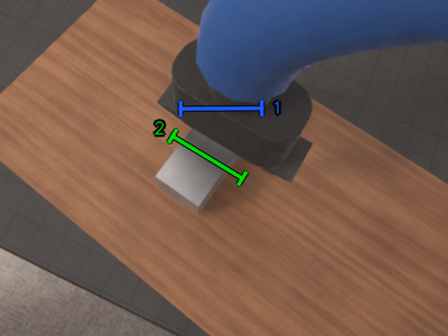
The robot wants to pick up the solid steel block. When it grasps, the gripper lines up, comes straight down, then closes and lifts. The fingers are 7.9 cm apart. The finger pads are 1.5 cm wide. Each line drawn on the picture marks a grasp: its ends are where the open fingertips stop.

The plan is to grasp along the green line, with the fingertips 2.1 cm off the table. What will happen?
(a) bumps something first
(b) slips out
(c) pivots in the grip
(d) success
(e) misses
d
